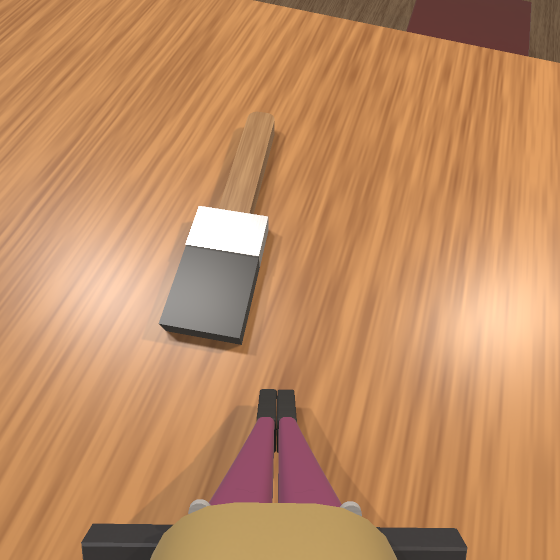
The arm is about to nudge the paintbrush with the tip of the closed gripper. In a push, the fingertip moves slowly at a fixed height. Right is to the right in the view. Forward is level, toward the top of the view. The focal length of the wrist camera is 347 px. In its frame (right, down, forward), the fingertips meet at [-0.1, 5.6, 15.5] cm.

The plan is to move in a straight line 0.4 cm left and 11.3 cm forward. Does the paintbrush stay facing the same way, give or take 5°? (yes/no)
yes

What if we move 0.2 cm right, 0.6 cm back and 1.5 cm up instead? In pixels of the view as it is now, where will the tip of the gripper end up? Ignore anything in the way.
[281, 414]
